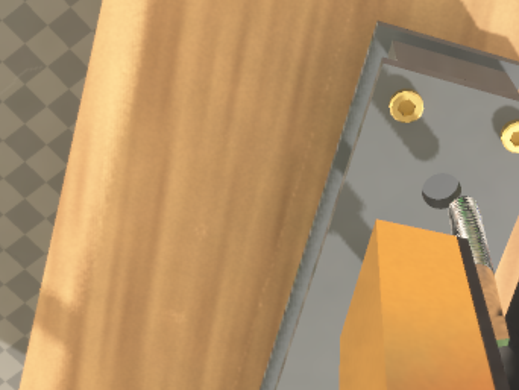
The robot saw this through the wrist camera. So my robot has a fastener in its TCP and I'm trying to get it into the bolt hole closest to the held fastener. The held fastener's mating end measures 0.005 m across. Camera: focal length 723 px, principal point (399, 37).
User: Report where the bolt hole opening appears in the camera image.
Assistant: (441, 191)
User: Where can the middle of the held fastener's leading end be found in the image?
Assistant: (463, 209)
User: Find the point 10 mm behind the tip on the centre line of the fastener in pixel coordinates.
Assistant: (470, 243)
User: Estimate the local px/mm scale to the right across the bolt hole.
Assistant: 6.1
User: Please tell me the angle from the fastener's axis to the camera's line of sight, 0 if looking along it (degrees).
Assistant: 29 degrees
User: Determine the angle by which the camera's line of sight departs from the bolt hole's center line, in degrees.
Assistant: 29 degrees
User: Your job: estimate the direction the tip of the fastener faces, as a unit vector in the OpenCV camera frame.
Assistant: [-0.01, -0.27, 0.96]
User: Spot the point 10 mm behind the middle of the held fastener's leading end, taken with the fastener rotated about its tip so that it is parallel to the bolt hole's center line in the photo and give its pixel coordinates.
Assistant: (474, 244)
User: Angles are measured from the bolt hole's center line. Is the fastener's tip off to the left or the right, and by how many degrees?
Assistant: The right, 3°
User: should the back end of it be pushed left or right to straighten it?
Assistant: right
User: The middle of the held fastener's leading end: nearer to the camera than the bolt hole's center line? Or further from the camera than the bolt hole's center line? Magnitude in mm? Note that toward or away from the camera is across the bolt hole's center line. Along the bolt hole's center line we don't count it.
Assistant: further, 1.3 mm
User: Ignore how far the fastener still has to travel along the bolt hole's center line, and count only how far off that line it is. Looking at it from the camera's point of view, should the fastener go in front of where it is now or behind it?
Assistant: front
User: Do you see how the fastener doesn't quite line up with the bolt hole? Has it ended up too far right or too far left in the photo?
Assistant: It's ended up too far right.
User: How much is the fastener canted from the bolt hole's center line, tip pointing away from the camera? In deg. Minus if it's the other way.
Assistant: 2
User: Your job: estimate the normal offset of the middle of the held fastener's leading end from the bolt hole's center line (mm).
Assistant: 3.0 mm
